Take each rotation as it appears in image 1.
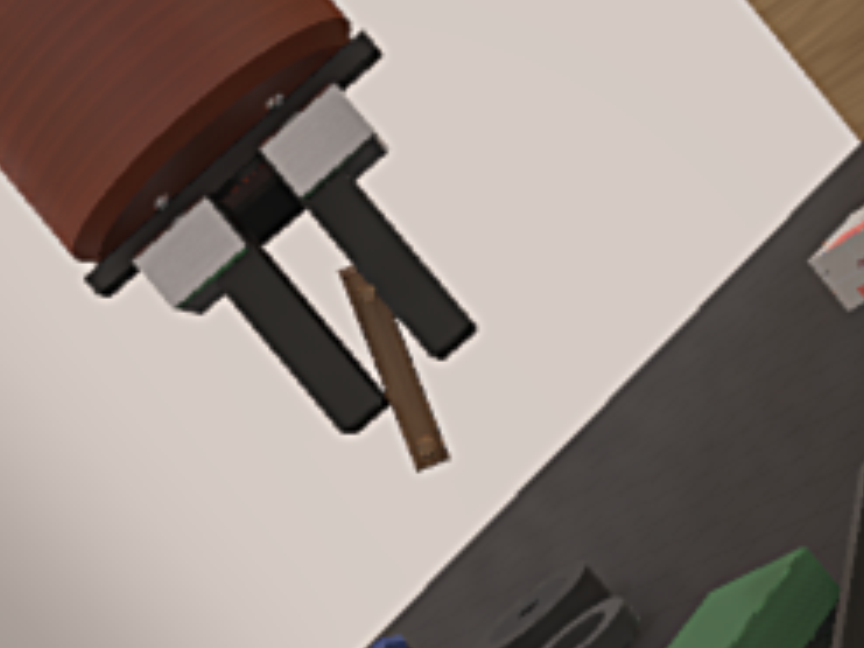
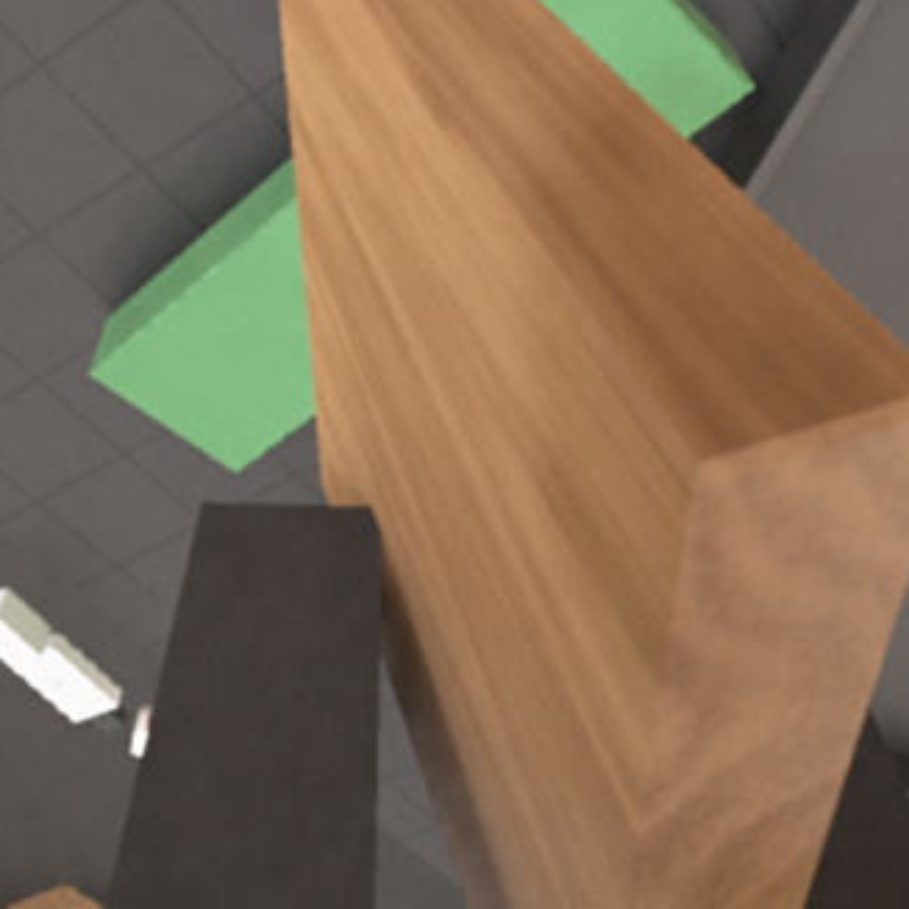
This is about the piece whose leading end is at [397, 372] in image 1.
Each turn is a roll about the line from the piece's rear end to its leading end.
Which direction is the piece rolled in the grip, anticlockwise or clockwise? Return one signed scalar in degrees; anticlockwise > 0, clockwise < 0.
-19
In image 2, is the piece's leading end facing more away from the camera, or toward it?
Away
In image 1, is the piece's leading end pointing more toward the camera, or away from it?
Toward
